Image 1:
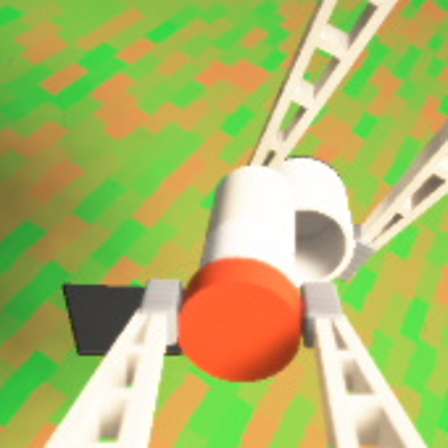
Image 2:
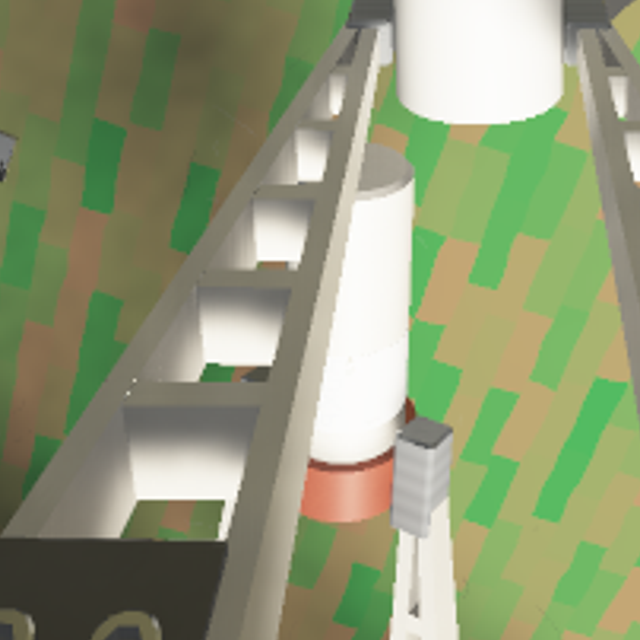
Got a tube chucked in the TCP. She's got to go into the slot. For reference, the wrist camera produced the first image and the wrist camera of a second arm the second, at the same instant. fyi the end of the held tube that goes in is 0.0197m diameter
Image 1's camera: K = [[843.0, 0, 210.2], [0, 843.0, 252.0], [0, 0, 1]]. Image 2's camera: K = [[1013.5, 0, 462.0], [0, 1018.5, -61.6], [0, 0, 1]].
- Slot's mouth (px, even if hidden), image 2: (479, 92)
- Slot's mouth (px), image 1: (302, 247)
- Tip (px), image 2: (351, 165)
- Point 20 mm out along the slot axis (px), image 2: (481, 206)
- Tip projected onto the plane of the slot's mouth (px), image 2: (348, 118)
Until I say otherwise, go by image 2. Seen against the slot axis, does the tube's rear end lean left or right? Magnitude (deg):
Left, 4°
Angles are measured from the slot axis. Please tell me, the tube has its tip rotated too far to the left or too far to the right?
Too far to the right.
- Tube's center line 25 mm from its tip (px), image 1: (247, 254)
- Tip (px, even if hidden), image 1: (254, 201)
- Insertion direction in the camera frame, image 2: [-0.02, -0.97, -0.22]
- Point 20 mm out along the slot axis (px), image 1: (306, 291)
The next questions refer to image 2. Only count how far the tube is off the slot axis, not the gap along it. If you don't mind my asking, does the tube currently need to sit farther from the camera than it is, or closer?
farther
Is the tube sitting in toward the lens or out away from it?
in
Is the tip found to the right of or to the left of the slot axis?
Left
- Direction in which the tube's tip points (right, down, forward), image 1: [0.10, -0.52, 0.85]
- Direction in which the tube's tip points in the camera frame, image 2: [0.04, -0.97, -0.22]
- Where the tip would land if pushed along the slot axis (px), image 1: (254, 185)
